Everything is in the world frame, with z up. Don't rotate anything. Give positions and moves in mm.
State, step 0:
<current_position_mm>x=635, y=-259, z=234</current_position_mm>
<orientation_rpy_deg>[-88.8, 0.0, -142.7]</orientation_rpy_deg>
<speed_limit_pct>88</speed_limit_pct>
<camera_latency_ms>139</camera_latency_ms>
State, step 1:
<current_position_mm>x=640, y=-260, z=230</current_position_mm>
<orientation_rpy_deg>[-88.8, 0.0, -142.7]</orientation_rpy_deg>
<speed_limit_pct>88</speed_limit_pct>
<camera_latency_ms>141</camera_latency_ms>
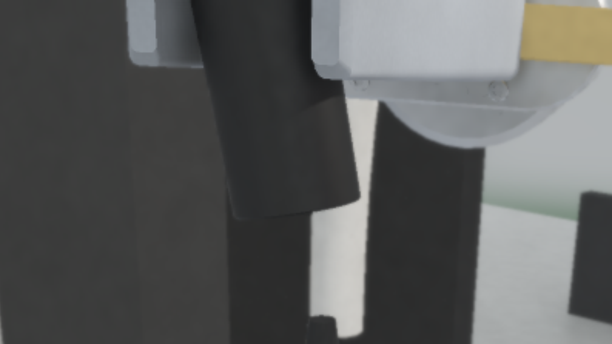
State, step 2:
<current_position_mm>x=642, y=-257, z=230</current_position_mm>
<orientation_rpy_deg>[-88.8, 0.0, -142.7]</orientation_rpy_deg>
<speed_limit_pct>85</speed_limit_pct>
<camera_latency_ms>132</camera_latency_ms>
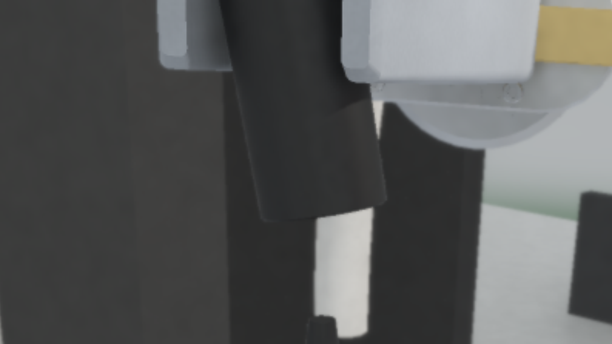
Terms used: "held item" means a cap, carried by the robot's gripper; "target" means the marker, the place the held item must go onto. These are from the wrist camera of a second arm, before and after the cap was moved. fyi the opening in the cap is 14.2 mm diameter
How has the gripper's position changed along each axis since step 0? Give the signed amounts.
x=7, y=2, z=-4
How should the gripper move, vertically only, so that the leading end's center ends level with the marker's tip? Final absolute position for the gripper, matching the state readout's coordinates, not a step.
x=642, y=-257, z=214
